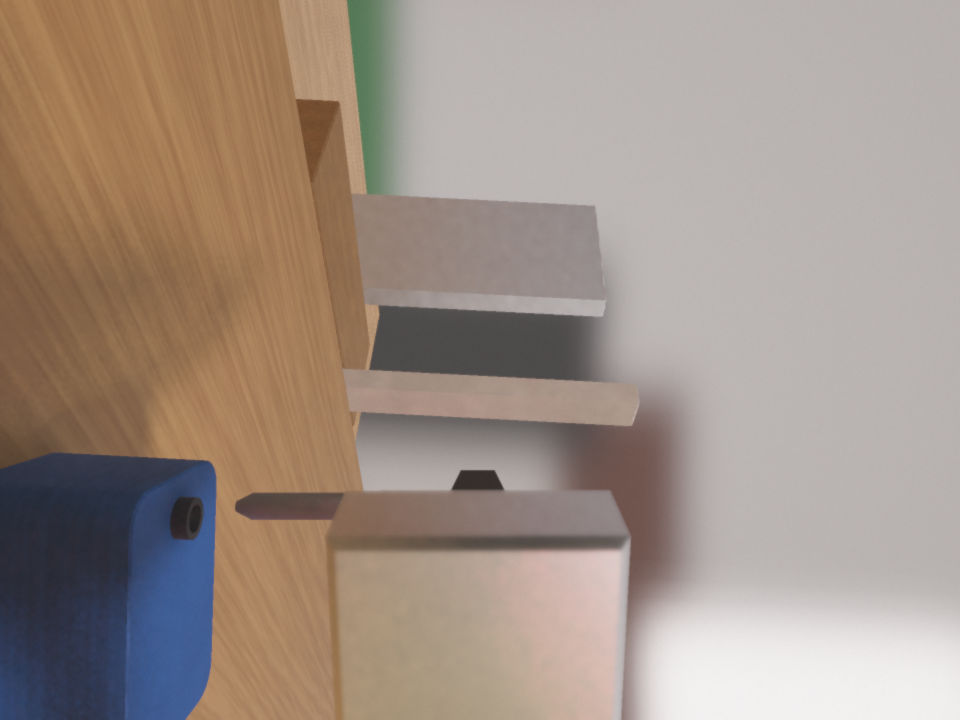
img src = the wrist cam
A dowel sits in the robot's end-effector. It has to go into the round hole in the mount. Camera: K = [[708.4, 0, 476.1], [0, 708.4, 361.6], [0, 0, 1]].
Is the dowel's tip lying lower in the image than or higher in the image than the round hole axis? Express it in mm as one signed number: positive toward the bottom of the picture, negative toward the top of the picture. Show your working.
Tip at (236, 506), round hole at (195, 518)
Gap along the axis ≈ 8.5 mm
Pushed straight in, it lands at (200, 504)
Its miss has a component of 14.6 px toward the top of the picture
Scale that way ≈ 4.44 px/mm
Offset = 14.6 / 4.44 = 3.3 mm
So: -3.3
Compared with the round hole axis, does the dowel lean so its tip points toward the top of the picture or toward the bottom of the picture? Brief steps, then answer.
Tip at (236, 506)
20 mm back along its center line: (322, 506)
If it were straight, that would be at (322, 510)
The difference has a component of 4.6 px toward the top of the picture
At about 4.38 px/mm, that's 4.6 / 4.38 = 1.1 mm
Its tail end leans asin(1.1 / 20) = 3° that way, so its tip points toward the bottom of the picture
So: Down
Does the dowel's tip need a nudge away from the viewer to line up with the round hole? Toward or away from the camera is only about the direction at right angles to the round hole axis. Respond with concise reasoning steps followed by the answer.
Tip at (236, 506), round hole at (195, 518)
Gap along the axis ≈ 8.5 mm
Pushed straight in, it lands at (200, 504)
Its miss has a component of 3.3 px away from the viewer
Scale that way ≈ 1.63 px/mm
Offset = 3.3 / 1.63 = 2.0 mm
So: No
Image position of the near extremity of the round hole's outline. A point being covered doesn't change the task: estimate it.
(189, 518)
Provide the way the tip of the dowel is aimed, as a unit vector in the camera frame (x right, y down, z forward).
[-1.00, 0.00, 0.00]
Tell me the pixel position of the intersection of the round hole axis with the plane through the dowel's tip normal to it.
(232, 520)
